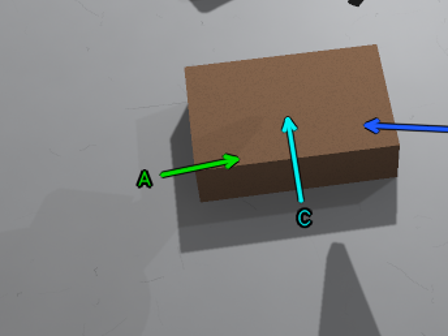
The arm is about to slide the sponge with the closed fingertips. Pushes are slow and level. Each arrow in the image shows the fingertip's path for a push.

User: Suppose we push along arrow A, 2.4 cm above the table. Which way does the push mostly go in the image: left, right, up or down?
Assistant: right

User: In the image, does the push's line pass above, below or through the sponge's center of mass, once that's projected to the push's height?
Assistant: Below it

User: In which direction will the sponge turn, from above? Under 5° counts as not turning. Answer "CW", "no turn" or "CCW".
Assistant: CCW
